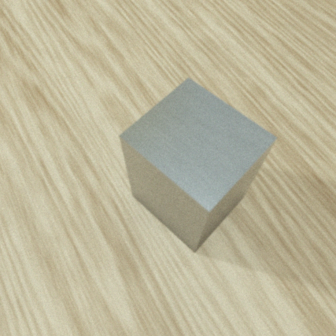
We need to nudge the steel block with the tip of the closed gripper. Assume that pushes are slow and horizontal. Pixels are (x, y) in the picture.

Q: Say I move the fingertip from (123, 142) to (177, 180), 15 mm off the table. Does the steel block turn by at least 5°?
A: No
